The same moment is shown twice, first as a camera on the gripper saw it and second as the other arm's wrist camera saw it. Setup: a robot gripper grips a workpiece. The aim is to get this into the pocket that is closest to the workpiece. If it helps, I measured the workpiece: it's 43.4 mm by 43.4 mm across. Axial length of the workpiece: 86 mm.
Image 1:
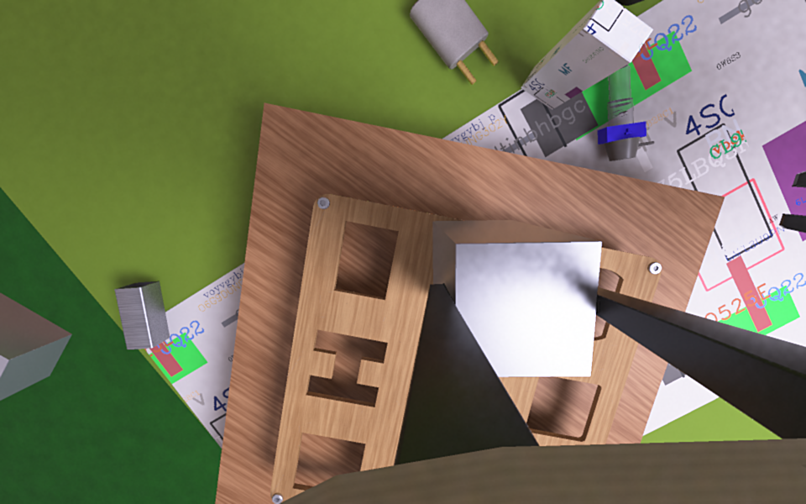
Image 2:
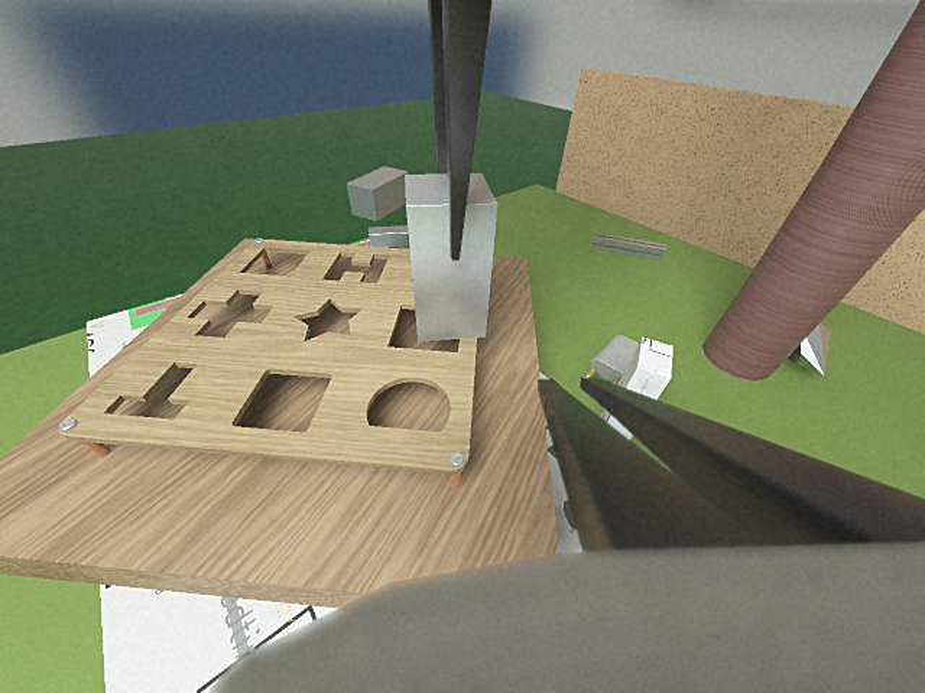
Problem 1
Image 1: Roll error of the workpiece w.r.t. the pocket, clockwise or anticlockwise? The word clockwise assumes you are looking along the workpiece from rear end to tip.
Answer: Anticlockwise
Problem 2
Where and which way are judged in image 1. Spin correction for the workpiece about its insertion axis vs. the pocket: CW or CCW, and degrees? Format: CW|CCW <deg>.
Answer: CW 12.0
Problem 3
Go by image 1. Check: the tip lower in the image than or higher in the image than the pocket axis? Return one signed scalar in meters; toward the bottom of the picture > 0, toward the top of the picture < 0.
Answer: -0.014
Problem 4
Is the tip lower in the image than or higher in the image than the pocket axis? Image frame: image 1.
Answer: Higher
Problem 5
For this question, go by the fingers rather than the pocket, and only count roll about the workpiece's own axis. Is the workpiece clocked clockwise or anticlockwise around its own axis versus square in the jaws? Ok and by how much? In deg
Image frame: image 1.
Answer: Clockwise, 0.8 degrees
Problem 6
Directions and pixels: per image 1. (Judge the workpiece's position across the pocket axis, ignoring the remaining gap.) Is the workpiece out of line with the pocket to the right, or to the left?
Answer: left
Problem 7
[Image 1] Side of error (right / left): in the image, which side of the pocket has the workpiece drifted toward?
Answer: Left
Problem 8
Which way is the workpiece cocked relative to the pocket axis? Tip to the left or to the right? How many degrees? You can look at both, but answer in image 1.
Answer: Right, 0.4 degrees
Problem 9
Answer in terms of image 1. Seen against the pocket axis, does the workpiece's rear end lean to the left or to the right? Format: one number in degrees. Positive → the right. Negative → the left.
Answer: -0.4
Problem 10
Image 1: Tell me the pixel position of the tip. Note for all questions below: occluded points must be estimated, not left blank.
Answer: (471, 259)
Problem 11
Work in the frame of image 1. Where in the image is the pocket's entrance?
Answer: (480, 283)
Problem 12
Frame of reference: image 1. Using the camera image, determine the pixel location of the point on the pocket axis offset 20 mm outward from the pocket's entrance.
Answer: (489, 293)
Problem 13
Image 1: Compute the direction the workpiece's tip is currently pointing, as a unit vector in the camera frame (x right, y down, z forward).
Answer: [0.01, -0.17, 0.99]
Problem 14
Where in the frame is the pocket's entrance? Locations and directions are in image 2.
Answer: (427, 326)
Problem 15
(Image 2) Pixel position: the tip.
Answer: (448, 318)
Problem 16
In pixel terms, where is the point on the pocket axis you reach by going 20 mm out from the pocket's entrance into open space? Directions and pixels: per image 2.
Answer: (426, 302)
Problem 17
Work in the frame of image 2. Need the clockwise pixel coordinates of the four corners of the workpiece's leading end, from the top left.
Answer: (415, 301), (474, 297), (485, 337), (418, 342)
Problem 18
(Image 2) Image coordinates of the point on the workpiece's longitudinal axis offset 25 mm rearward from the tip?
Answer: (448, 287)
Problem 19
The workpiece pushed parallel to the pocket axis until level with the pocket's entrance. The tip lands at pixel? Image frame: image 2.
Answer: (448, 319)
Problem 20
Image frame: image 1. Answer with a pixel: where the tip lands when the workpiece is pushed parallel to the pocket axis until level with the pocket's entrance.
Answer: (470, 258)
